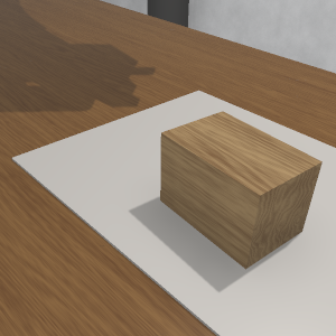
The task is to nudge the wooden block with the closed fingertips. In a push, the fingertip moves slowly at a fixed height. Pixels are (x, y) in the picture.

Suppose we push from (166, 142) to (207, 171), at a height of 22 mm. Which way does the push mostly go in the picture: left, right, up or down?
right

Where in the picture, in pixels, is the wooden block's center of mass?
(233, 183)

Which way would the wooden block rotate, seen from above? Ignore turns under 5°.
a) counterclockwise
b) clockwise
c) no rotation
c
